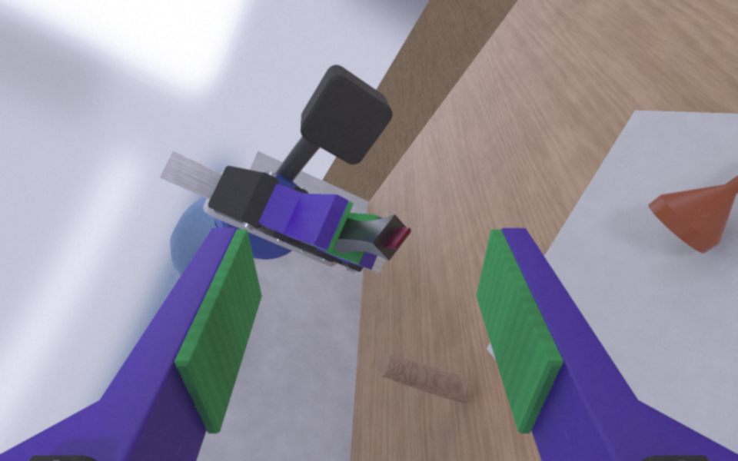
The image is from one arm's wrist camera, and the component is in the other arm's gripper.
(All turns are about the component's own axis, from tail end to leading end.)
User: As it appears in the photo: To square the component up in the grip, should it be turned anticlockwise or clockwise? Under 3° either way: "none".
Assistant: anticlockwise
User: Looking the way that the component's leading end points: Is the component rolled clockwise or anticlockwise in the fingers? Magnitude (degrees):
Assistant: anticlockwise, 19°
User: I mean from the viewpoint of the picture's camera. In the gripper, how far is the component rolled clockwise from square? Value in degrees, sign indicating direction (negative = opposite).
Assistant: 19
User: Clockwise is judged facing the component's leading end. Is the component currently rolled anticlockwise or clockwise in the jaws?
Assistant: clockwise
